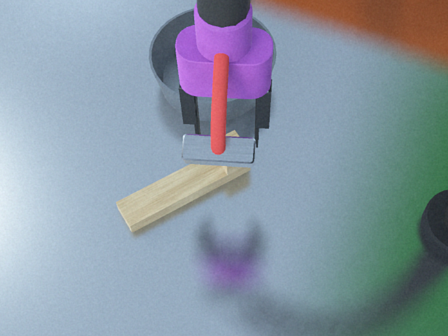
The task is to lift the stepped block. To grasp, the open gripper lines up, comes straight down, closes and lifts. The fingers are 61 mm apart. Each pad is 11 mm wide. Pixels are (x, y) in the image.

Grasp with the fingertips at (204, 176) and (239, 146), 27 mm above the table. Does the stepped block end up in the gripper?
No
